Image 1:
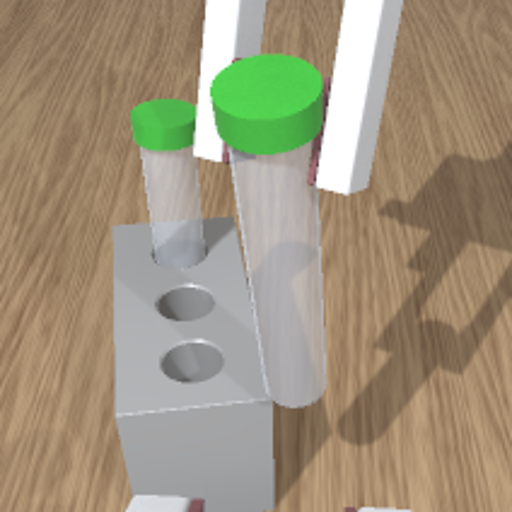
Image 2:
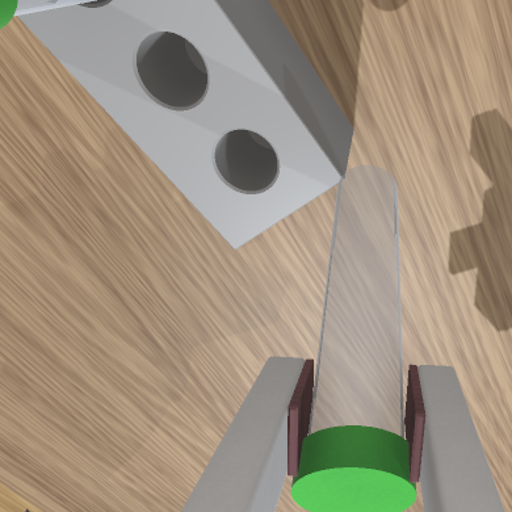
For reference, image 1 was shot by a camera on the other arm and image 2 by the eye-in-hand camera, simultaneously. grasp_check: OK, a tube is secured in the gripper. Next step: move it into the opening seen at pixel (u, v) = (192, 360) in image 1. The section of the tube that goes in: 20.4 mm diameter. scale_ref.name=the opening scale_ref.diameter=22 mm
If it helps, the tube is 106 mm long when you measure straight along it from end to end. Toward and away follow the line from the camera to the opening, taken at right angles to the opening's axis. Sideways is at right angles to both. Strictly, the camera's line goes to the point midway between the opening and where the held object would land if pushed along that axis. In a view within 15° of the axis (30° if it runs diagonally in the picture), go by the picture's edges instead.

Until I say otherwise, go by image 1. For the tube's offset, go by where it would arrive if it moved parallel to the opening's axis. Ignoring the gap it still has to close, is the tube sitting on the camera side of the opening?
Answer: Yes
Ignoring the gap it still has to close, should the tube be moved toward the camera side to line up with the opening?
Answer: No
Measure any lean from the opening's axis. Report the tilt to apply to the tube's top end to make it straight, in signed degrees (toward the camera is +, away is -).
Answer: -9°
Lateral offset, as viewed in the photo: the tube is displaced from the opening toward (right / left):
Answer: Right
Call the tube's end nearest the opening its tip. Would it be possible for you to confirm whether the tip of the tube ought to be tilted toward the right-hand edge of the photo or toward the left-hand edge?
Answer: It ought to be tilted toward the left-hand edge.
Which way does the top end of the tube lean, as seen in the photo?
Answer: Left
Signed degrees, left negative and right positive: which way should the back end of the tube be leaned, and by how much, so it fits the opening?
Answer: +5°
